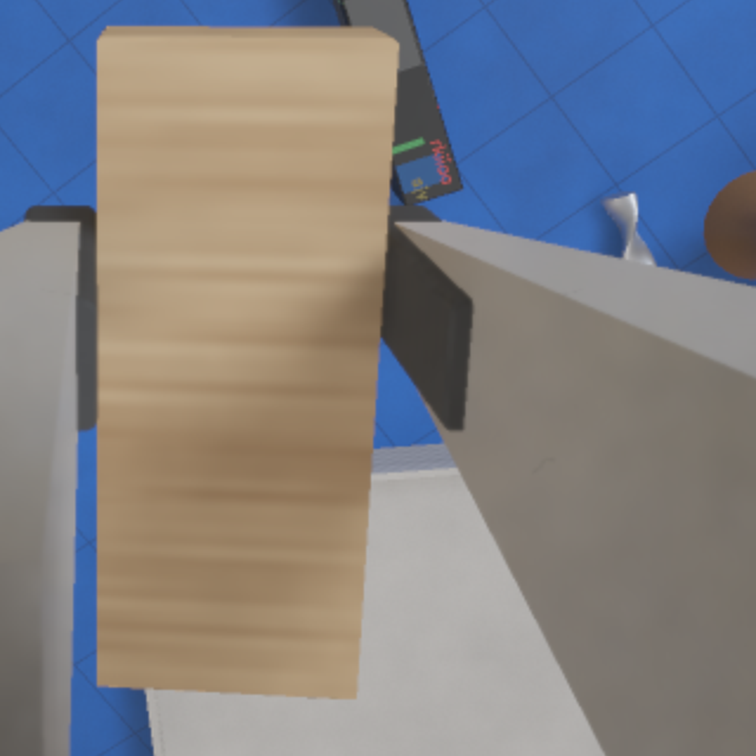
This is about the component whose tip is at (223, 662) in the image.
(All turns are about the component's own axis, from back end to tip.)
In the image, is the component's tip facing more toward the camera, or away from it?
away

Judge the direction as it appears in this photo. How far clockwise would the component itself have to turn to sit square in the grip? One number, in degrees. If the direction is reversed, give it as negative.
-4

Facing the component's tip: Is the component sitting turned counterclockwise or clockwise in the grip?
counterclockwise
